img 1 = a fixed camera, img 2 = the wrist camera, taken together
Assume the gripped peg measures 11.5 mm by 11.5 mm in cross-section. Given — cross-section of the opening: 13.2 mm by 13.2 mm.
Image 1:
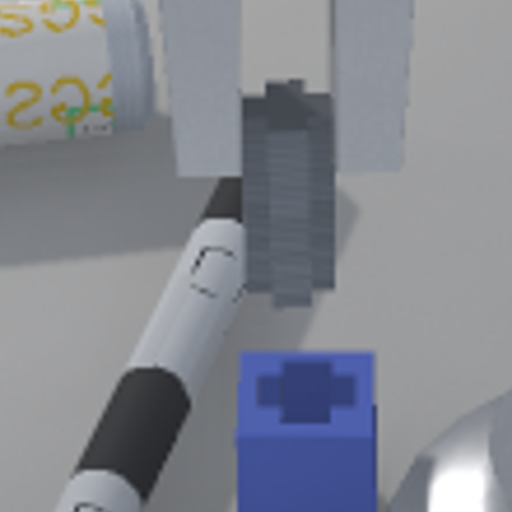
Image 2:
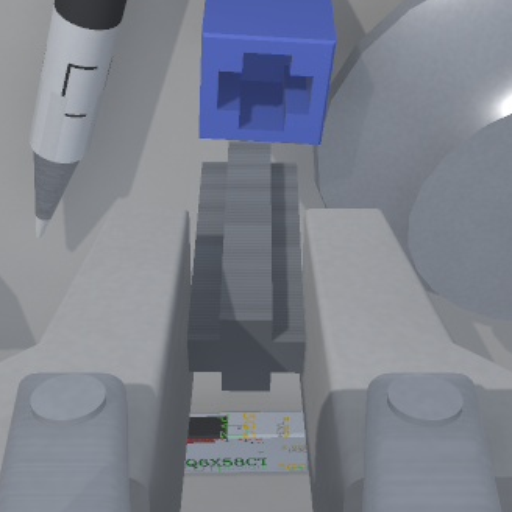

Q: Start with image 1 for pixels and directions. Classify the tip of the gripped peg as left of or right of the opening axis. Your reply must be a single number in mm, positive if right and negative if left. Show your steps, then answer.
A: Tip at [290, 281], opening at [306, 391]
Gap along the axis ≈ 18.0 mm
Pushed straight in, it lands at [292, 391]
Its miss has a component of 14.0 px left
Scale that way ≈ 7.61 px/mm
Offset = 14.0 / 7.61 = 1.8 mm
Final answer: -1.8
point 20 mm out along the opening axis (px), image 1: [304, 268]
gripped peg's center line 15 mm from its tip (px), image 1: [287, 185]
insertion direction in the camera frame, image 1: [0.02, 0.83, 0.56]
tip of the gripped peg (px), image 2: [249, 177]
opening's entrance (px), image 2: [264, 93]
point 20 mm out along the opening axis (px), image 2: [264, 188]
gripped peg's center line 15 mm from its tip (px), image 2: [247, 266]
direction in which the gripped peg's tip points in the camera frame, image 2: [0.02, -0.65, 0.76]
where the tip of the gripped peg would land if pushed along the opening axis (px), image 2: [251, 92]
